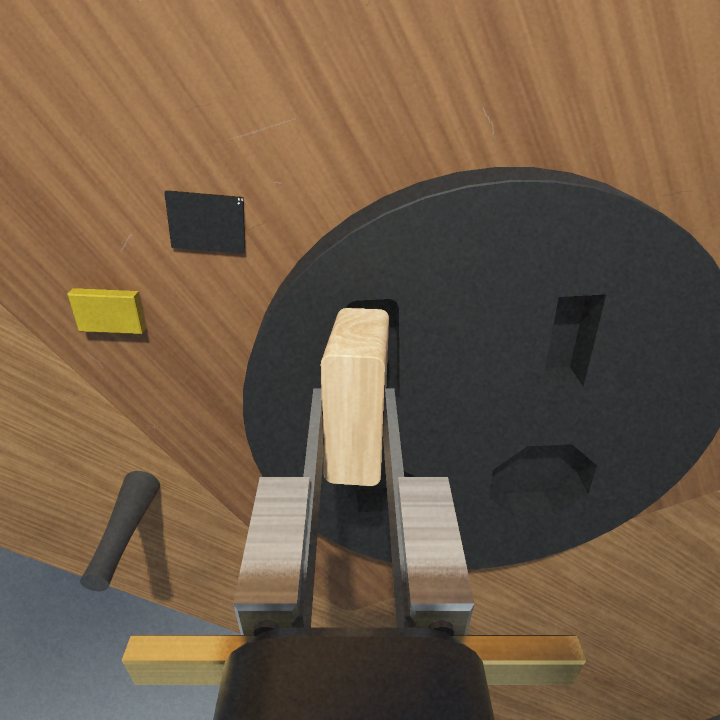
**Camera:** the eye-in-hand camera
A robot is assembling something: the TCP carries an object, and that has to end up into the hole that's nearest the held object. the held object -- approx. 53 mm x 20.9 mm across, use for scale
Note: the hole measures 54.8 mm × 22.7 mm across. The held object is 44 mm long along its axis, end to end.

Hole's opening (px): [374, 354]
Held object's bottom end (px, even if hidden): [362, 367]
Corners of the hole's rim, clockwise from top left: [344, 301], [398, 298], [399, 401], [352, 403]
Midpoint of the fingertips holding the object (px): [353, 410]
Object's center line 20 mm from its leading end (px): [358, 390]
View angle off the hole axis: 33 degrees
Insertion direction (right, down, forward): [0.00, -0.56, 0.83]
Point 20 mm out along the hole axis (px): [375, 380]
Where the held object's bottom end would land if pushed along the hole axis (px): [361, 349]
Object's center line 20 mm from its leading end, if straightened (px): [363, 396]
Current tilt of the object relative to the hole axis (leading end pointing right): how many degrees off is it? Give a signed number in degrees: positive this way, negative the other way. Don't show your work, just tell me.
5
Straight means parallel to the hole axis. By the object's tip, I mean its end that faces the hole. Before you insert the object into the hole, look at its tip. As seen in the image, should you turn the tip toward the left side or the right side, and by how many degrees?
The left side, 5 degrees
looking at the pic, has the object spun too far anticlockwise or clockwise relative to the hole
clockwise
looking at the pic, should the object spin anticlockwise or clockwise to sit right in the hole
anticlockwise
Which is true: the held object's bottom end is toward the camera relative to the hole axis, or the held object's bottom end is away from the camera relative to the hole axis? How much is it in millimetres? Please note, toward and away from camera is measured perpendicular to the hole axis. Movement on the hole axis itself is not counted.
Toward, 2.8 mm
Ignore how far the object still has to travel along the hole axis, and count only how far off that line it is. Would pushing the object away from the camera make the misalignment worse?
No
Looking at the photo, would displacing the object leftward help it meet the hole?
No
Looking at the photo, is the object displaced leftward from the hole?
Yes
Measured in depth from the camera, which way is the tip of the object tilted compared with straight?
Away from the camera
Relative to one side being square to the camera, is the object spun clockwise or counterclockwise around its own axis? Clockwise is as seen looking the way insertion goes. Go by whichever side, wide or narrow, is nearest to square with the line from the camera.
Counterclockwise
